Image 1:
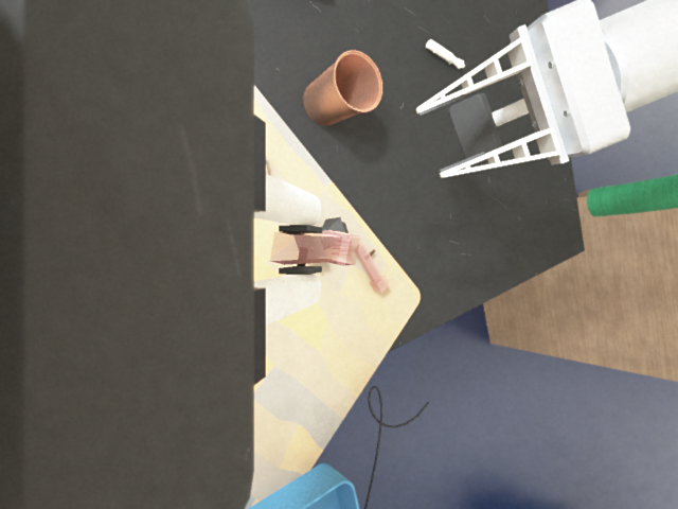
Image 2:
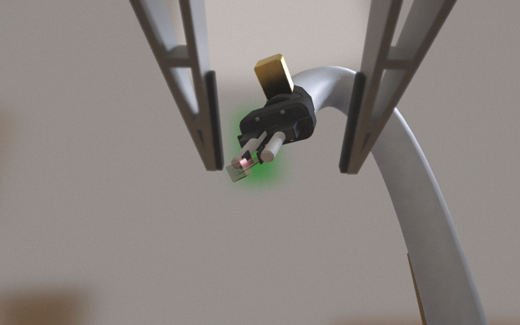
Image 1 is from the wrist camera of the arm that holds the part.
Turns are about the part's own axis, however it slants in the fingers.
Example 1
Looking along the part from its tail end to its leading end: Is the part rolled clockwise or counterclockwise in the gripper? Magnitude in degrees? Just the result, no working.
clockwise, 12°
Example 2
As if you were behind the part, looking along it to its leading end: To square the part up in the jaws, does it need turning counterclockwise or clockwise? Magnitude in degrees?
counterclockwise, 12°
